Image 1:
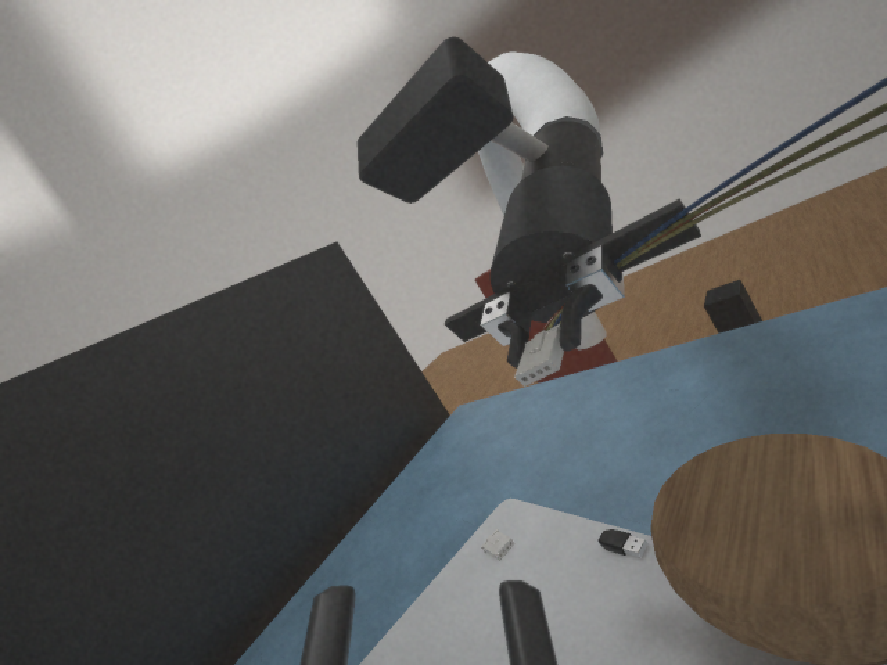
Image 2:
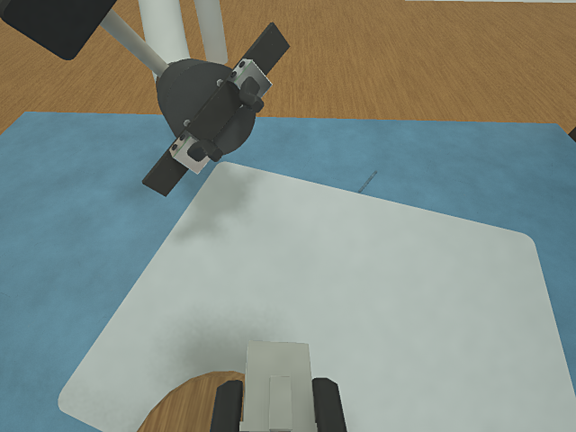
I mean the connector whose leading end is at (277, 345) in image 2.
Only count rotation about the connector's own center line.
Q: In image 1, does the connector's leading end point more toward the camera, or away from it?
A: toward
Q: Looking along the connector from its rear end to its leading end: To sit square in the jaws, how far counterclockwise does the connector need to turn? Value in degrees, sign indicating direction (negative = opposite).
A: 8
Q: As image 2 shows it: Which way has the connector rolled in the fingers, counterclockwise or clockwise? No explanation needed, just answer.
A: clockwise
